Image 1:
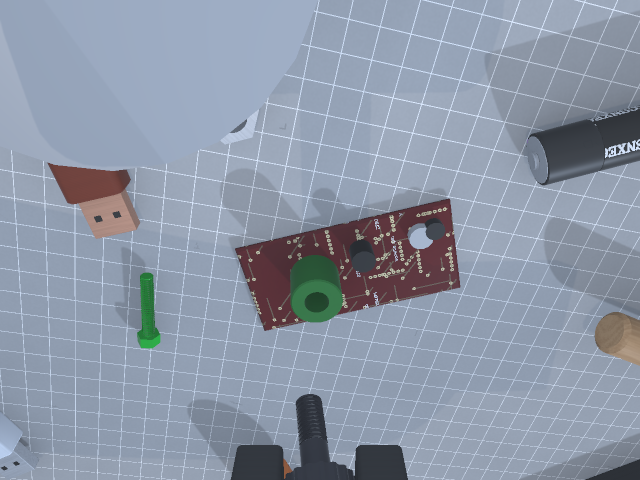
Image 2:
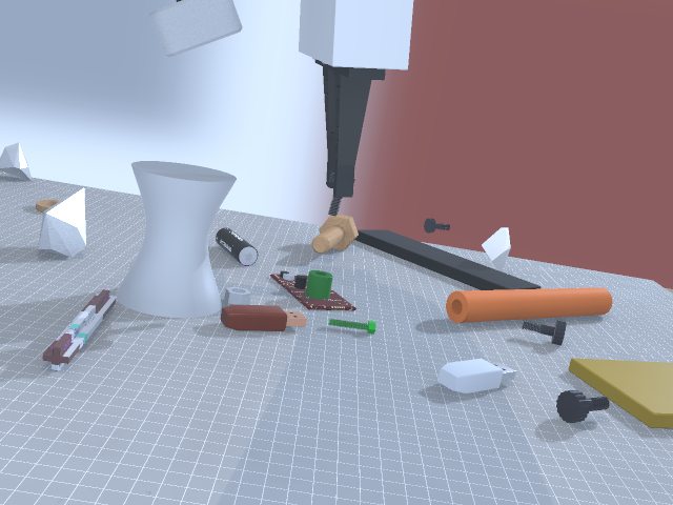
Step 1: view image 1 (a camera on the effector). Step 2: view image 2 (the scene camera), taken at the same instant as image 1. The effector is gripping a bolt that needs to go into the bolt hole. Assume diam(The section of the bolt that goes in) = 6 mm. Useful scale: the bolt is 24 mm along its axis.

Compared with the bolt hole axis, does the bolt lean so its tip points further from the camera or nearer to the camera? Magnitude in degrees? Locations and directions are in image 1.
7 degrees nearer

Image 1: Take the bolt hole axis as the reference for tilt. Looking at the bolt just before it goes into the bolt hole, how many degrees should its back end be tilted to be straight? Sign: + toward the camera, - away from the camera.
+7°

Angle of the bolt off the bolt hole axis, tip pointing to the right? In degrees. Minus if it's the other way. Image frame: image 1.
-3

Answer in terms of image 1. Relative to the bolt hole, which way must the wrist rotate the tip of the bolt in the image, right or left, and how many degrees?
Right, 3 degrees
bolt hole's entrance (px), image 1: (316, 302)
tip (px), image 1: (308, 401)
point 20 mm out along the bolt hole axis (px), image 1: (320, 348)
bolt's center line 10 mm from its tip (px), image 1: (313, 442)
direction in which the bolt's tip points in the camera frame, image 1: [-0.11, -0.58, 0.80]
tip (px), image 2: (332, 215)
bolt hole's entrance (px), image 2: (321, 273)
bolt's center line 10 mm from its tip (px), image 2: (337, 198)
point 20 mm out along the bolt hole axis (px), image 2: (326, 241)
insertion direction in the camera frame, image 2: [-0.16, 0.96, 0.23]
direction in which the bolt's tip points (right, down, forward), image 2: [-0.27, 0.95, 0.14]
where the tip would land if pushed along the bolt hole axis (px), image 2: (322, 275)
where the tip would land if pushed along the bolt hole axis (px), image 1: (303, 303)

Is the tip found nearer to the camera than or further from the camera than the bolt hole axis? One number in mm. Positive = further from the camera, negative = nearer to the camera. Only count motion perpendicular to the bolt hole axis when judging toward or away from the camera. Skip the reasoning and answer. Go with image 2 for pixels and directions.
-3.6

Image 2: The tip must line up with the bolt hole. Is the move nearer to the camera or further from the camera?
further
